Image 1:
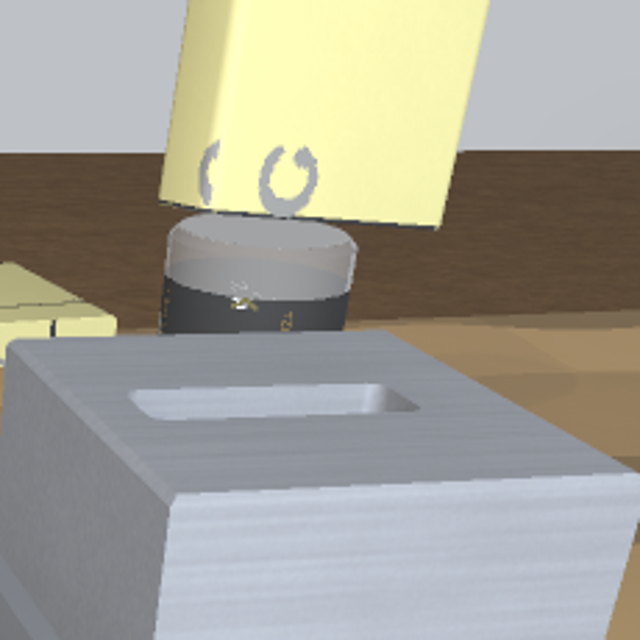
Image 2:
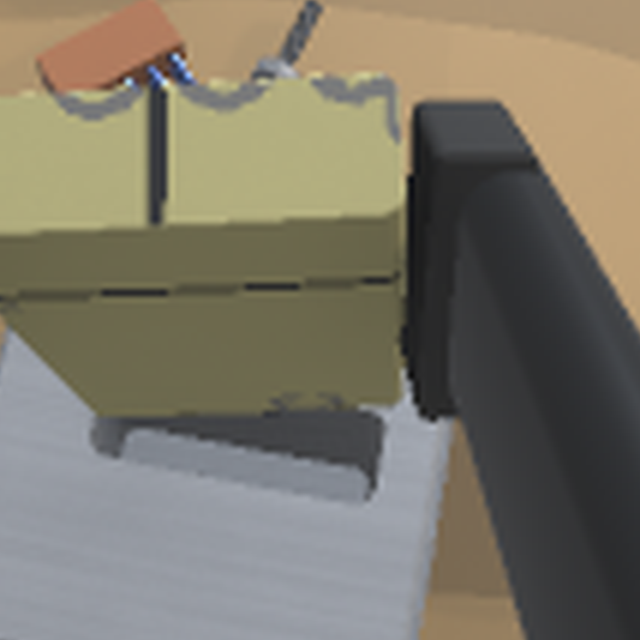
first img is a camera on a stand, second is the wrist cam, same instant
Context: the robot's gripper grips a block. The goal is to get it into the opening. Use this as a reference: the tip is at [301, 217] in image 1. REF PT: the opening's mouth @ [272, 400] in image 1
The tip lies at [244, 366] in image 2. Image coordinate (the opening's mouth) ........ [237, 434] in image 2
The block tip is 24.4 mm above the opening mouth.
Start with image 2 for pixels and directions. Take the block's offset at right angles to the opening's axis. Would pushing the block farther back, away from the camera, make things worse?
Yes
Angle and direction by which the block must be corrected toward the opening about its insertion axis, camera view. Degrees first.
12° clockwise
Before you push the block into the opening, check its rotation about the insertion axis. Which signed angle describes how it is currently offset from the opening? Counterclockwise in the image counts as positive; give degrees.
+12°
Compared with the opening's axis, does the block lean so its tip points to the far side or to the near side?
Far side
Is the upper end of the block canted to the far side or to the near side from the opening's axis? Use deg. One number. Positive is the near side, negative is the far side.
4
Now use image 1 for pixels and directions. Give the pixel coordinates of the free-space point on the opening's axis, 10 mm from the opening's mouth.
[283, 327]
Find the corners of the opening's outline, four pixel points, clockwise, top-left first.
[119, 390], [381, 382], [426, 411], [153, 420]
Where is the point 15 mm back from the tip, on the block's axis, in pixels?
[325, 88]
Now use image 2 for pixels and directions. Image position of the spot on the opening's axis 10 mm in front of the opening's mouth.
[236, 413]
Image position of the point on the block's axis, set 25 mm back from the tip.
[218, 306]
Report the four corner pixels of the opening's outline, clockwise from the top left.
[108, 361], [388, 413], [372, 507], [85, 452]
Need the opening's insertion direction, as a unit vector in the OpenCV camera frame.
[0.03, 0.49, 0.87]
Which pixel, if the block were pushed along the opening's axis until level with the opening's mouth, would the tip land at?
[246, 422]
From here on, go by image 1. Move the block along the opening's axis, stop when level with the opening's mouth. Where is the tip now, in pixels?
[272, 405]
